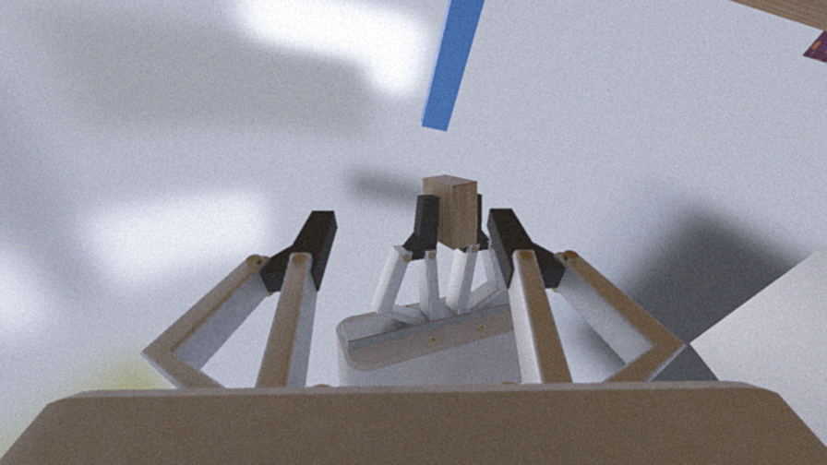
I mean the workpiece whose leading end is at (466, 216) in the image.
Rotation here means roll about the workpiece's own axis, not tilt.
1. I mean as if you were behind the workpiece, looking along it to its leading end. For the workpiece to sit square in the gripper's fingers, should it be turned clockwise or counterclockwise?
counterclockwise

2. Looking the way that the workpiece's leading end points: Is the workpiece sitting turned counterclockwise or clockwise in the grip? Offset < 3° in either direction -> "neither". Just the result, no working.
clockwise

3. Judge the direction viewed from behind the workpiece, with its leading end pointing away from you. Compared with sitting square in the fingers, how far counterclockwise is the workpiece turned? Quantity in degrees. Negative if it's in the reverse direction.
-5
